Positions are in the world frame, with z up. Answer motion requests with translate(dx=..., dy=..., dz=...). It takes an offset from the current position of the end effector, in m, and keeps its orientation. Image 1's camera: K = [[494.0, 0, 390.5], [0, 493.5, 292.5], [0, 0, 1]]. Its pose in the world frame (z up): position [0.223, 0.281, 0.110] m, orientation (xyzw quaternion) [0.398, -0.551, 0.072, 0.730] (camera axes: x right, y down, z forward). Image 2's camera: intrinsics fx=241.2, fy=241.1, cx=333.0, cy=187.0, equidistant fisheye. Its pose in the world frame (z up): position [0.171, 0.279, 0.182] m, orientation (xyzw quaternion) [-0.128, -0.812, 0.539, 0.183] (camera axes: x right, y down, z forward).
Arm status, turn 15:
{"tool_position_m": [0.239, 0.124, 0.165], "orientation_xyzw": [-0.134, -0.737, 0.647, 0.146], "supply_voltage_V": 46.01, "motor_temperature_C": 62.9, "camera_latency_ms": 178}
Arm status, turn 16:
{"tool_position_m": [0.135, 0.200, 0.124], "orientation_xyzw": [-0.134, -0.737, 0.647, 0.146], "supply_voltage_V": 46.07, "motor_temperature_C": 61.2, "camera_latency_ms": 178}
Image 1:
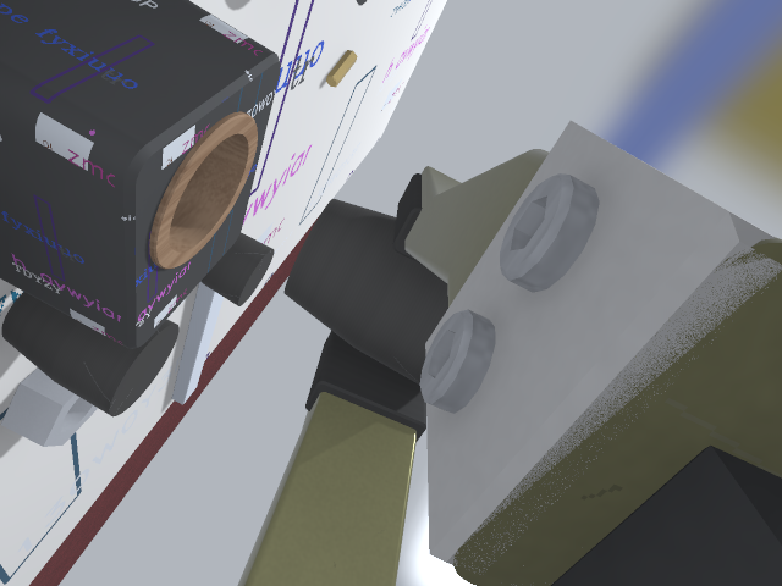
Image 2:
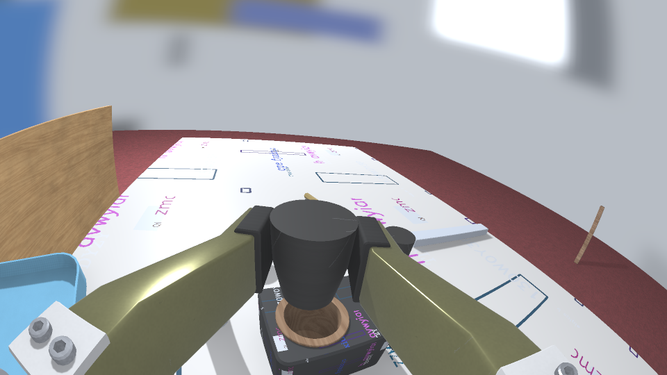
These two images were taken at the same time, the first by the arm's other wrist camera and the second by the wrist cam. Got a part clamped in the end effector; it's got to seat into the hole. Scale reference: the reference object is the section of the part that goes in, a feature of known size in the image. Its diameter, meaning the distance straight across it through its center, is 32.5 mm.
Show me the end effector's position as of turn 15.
[0.239, 0.124, 0.165]

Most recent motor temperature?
61.2 C

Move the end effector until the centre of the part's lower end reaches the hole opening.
translate(dx=-0.007, dy=-0.005, dz=-0.028)
